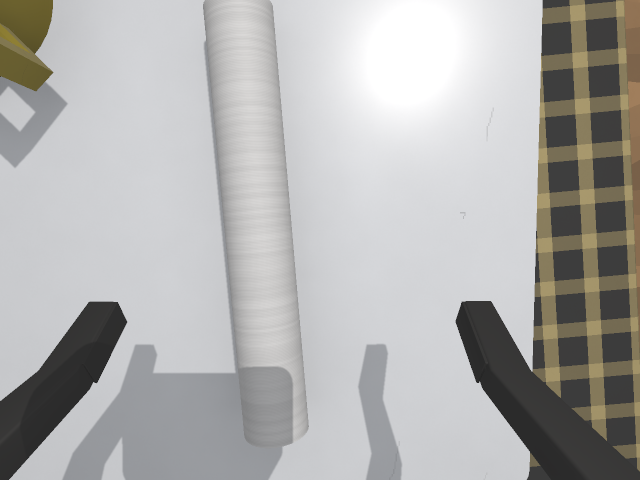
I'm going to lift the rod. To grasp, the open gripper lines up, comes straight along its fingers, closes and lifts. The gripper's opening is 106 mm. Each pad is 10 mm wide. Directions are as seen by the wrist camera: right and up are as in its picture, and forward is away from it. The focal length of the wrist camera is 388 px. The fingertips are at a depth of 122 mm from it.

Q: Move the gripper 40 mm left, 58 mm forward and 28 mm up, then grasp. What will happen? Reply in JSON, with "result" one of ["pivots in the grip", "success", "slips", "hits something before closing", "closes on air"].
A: {"result": "success"}
